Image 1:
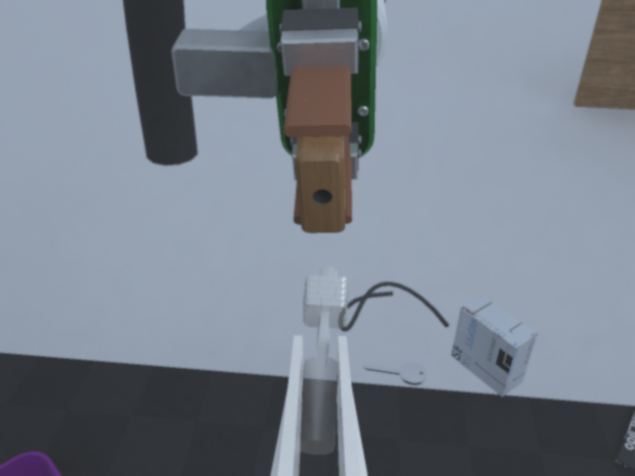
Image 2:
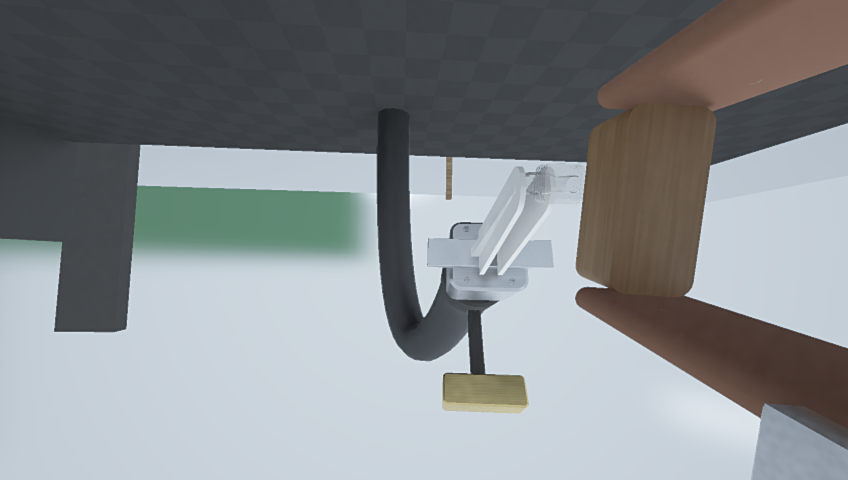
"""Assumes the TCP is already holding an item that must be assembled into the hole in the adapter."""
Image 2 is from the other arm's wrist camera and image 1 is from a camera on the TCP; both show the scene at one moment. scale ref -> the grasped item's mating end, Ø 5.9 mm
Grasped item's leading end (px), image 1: [328, 271]
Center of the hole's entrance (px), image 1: [322, 197]
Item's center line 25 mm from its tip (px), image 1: [323, 335]
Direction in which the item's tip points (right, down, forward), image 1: [0.07, -0.76, 0.65]
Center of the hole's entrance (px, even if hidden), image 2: [614, 208]
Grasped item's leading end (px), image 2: [574, 184]
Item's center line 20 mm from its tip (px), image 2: [549, 183]
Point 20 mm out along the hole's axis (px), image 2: [576, 208]
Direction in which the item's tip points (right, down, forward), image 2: [0.03, 0.18, -0.98]
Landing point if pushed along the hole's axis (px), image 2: [627, 174]
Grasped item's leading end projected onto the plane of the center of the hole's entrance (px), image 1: [329, 214]
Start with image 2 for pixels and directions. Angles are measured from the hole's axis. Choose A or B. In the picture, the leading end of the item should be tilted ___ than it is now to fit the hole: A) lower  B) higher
B
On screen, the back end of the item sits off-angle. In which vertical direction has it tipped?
Up
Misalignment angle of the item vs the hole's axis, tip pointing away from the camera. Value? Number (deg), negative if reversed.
+1
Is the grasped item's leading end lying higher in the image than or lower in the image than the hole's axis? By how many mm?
8 mm higher
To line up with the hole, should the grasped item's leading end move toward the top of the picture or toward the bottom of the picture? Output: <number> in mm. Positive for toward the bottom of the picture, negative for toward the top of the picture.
+8
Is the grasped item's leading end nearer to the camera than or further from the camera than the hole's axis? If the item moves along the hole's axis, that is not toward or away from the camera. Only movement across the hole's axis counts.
Further
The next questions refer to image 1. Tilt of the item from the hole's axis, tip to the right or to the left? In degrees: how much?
2° right
